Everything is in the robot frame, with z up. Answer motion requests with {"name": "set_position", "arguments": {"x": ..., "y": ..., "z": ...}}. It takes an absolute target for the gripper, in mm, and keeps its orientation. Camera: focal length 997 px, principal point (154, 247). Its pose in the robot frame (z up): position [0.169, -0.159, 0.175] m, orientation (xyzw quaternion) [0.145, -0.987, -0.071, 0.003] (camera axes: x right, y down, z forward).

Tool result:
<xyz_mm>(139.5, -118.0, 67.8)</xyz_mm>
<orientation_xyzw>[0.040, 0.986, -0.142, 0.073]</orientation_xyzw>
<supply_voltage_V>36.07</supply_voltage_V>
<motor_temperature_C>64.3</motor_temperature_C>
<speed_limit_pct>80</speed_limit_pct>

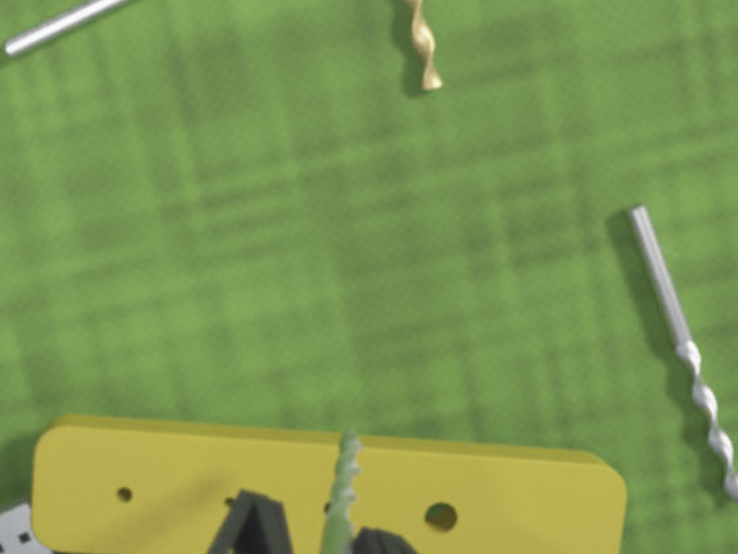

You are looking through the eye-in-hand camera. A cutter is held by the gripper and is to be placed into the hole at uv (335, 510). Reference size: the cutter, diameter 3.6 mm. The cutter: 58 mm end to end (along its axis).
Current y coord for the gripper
-118.0
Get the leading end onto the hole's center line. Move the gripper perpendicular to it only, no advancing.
{"name": "set_position", "arguments": {"x": 133.5, "y": -100.4, "z": 67.8}}
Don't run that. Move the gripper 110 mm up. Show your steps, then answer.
Now at (139.5, -118.0, 67.8)
Move by (0.0, 0.0, 110.0)
x: 139.5 + 0.0 = 139.5
y: -118.0 + 0.0 = -118.0
z: 67.8 + 110.0 = 177.8
Final answer: {"name": "set_position", "arguments": {"x": 139.5, "y": -118.0, "z": 177.8}}
